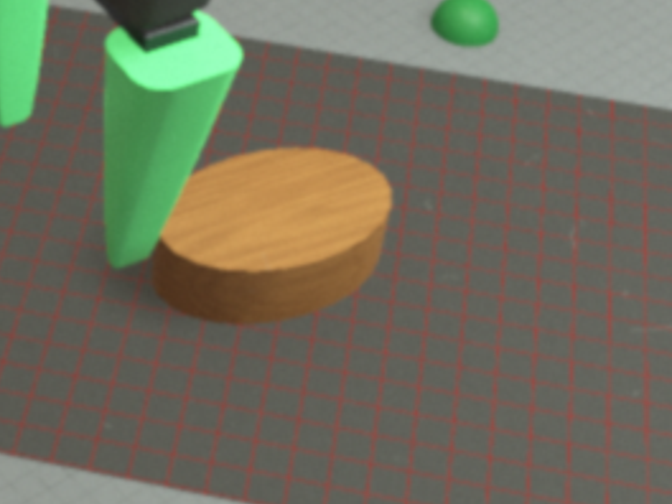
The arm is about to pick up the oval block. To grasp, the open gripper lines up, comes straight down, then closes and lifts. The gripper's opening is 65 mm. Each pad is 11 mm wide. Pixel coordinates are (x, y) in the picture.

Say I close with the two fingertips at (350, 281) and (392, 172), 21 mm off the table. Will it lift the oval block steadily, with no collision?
No.
